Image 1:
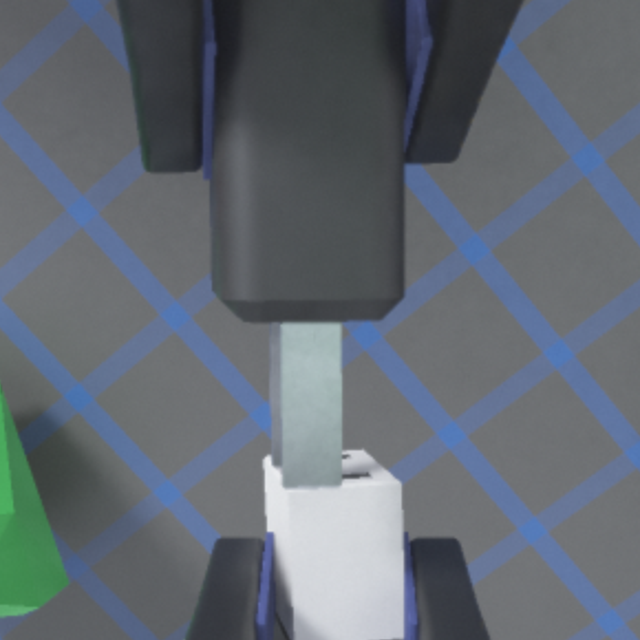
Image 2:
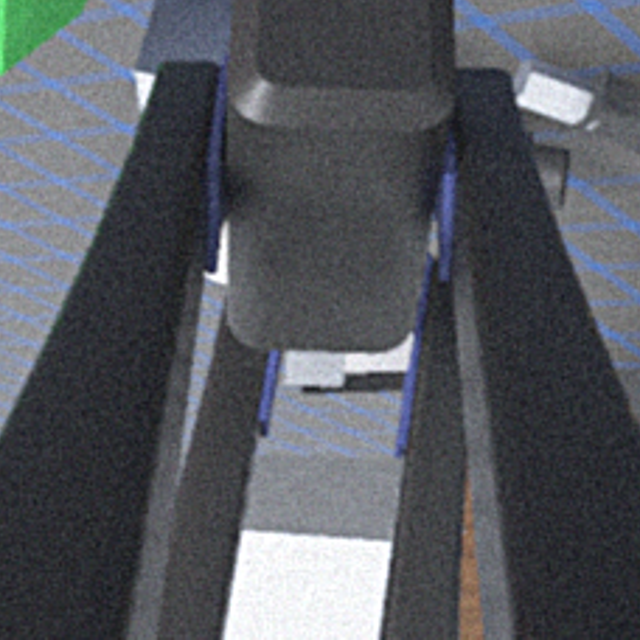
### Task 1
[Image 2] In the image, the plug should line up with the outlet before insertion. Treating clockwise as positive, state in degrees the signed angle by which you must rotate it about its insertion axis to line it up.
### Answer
-3°
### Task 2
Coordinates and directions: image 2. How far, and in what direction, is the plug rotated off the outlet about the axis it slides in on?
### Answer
3 degrees clockwise
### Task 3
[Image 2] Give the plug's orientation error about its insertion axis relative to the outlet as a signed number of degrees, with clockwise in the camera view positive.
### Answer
3°
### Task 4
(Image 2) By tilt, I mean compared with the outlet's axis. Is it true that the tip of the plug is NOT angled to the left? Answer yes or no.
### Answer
no
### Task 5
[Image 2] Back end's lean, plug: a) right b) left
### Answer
a
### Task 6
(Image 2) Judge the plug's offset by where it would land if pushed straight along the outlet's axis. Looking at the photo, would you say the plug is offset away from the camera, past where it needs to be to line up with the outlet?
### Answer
No
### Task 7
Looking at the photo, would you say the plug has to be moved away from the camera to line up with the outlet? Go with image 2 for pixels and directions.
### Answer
Yes
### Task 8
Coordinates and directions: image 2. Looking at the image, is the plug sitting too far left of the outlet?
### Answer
Yes
